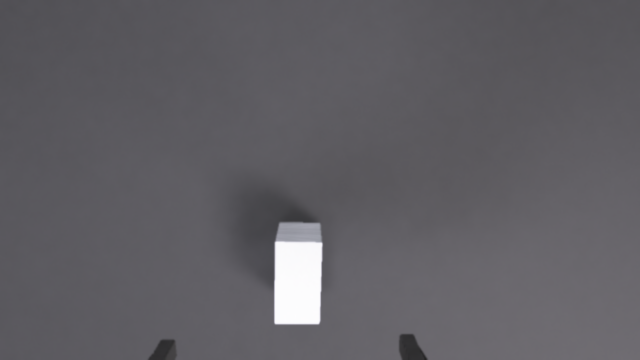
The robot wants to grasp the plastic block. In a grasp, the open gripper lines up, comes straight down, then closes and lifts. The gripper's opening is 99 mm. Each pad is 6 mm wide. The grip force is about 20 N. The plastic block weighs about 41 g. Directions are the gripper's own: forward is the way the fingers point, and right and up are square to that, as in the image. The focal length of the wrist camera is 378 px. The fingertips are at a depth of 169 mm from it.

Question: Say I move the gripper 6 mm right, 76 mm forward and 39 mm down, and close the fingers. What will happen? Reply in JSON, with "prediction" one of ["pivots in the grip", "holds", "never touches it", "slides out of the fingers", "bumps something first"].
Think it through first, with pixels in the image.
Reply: Open fingertips: (230, 322) and (379, 319)
Their height above the table: 10 mm
Way in: clear.
Between the pads: nothing. They close 10 mm to the side of it.
Answer: {"prediction": "never touches it"}

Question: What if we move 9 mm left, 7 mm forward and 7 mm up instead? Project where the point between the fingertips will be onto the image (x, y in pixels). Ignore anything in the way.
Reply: (269, 321)

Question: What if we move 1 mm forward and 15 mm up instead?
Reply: (287, 312)

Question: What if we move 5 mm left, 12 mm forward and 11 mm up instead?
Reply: (278, 308)

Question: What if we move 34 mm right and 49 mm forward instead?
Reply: (351, 287)

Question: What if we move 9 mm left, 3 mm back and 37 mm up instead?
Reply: (263, 273)

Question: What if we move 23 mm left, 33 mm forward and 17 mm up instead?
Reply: (246, 275)
